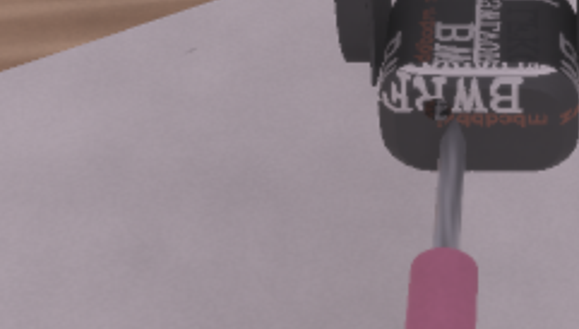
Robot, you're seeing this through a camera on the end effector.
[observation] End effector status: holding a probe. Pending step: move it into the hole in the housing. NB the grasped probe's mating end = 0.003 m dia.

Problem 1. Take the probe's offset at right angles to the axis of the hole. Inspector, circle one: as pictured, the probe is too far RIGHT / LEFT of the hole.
Right
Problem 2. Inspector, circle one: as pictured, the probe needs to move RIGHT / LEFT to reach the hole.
Left
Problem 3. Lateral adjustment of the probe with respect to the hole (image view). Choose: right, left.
Left
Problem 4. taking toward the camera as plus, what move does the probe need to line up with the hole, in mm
+0.9 mm
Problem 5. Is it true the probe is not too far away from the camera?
No
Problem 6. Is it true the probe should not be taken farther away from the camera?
Yes
